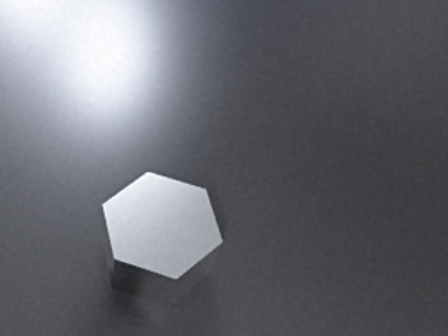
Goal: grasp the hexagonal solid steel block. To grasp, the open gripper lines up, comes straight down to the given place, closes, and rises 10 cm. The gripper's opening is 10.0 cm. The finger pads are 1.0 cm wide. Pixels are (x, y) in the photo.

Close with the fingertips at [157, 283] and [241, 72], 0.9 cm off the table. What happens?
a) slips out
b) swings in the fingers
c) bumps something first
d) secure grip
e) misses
c
